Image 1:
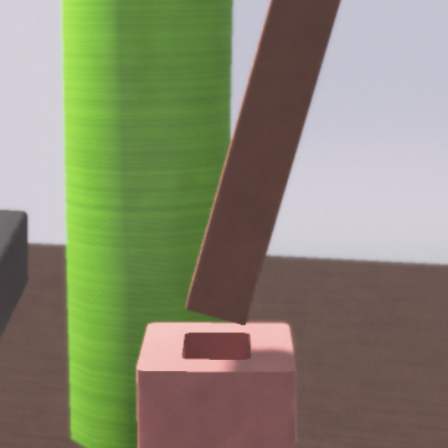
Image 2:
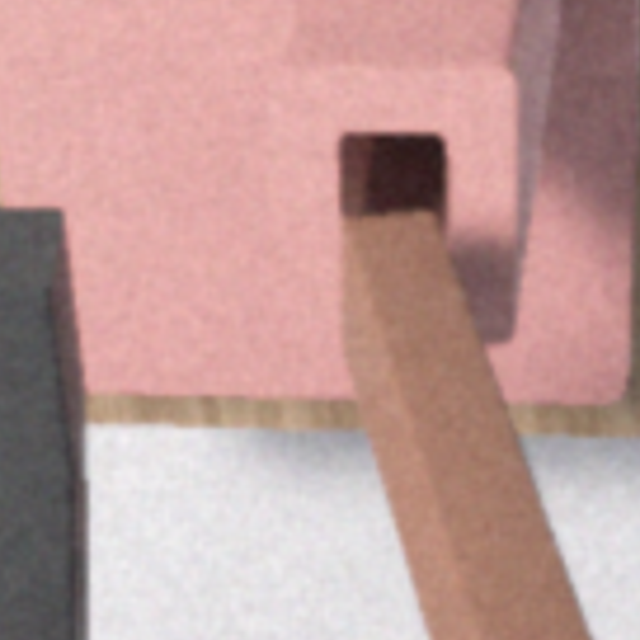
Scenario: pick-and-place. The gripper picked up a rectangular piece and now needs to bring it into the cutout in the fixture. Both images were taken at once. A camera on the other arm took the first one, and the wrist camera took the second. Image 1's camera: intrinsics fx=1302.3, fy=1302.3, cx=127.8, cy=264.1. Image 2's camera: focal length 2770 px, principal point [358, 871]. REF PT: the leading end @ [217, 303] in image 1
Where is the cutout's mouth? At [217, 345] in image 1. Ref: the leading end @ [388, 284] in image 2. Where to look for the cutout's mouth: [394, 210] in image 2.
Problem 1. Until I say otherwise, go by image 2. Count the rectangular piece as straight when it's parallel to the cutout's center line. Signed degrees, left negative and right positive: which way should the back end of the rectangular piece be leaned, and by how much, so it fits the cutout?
-16°

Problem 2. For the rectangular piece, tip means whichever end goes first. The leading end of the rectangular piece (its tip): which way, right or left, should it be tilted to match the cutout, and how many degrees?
Right, 16°

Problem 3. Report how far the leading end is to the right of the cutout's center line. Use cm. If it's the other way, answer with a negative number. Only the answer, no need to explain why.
+0.08

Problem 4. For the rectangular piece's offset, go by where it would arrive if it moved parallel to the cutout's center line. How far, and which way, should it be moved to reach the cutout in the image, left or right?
0.8 mm left

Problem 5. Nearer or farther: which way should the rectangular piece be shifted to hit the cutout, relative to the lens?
Nearer

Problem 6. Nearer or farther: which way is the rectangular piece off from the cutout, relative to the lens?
Farther

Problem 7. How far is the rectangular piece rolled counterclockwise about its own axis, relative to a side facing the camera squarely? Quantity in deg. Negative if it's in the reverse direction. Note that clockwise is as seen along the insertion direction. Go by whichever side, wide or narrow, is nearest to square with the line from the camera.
-16
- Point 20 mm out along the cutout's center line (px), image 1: [216, 183]
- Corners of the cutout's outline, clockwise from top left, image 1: [184, 332], [250, 332], [251, 359], [181, 359]
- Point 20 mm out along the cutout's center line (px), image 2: [365, 339]
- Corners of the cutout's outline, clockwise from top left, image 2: [336, 131], [447, 132], [450, 287], [343, 285]
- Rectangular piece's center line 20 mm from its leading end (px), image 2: [437, 431]
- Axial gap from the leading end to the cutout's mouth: 0.60 cm
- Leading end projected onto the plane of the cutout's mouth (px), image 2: [397, 247]
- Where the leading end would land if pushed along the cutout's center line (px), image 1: [217, 352]
